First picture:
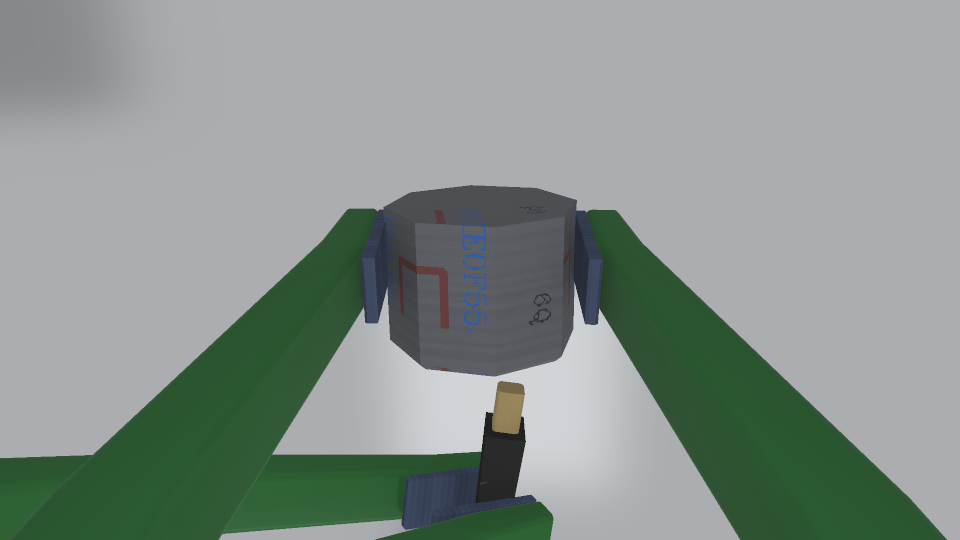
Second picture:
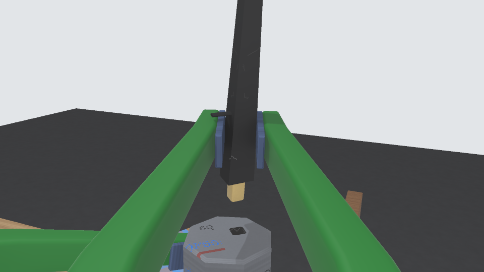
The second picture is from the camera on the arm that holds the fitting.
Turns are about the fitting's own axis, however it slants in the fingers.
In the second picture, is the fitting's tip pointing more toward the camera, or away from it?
Away
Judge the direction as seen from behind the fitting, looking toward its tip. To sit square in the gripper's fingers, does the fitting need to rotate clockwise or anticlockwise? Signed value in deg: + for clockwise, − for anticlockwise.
27
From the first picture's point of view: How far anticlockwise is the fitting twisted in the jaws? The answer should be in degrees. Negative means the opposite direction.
-27
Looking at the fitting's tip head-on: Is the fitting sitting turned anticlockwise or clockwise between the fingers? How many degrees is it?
Clockwise, 27°
